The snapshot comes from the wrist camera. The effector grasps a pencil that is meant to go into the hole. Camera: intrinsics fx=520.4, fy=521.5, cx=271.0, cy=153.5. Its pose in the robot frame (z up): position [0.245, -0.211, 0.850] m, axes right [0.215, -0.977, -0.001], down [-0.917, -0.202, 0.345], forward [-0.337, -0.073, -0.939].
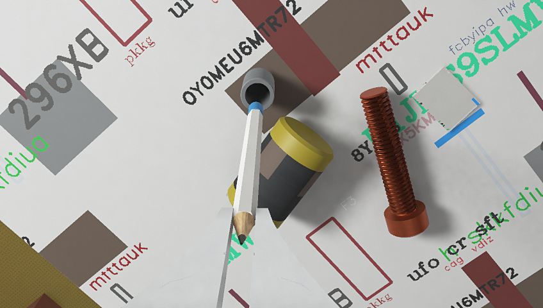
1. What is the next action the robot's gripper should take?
It's lined up and straight, so guide it straight in.

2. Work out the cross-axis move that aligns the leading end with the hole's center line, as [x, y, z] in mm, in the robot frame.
[2.0, 0.2, 0.0]

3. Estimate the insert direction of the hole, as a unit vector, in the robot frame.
[0.00, 0.00, -1.00]
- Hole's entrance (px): (257, 95)
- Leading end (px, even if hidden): (256, 108)
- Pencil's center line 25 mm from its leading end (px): (254, 123)
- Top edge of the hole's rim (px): (257, 82)
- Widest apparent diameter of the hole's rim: 25 px
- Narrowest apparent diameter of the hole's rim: 25 px
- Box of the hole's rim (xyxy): [244, 82, 270, 107]
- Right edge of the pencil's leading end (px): (261, 108)
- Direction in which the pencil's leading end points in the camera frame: [0.00, -0.35, 0.94]

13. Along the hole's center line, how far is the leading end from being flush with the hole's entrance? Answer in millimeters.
Unclear when looking along the axis: about 10 to 39 mm. A look from the side would settle it.
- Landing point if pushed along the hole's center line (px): (257, 99)
